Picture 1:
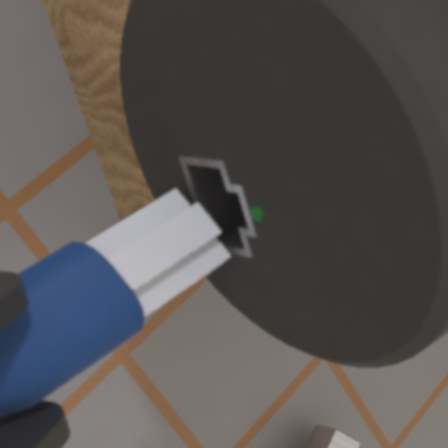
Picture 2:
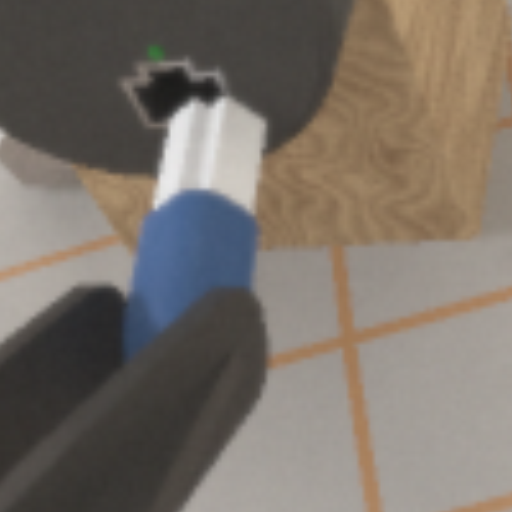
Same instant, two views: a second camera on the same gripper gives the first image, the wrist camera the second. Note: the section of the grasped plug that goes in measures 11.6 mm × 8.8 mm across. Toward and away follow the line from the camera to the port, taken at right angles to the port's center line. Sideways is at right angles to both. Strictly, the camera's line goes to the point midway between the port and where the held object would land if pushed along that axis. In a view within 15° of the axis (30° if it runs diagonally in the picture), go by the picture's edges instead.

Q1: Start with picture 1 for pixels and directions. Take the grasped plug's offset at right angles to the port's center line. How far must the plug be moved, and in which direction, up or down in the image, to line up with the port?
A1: 2 mm up

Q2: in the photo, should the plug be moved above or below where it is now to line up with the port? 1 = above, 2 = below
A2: 1

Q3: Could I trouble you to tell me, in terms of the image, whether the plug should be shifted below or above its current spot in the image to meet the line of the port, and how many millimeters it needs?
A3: Above, 2 mm

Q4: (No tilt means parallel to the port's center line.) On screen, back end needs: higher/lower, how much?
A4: Higher, 5.7°

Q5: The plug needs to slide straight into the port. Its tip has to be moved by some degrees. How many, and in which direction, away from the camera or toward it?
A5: 2.4 degrees, away from the camera.

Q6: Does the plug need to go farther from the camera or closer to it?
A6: Closer to the camera, by 5 mm.

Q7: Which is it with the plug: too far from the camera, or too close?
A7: Too far from the camera, 5 mm.

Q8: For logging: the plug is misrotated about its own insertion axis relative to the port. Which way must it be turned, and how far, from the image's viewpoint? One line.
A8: clockwise 29.5 degrees
